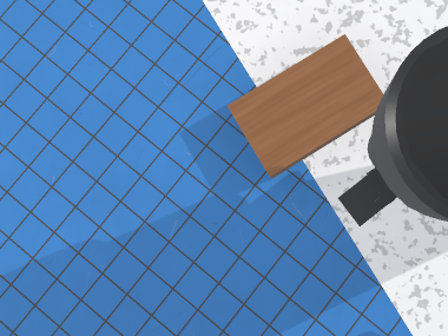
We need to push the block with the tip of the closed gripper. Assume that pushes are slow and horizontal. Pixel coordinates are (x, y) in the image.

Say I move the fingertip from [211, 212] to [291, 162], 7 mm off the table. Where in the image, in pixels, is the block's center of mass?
[308, 107]

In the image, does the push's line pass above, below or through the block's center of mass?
Below it

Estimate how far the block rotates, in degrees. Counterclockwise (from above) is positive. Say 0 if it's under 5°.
15
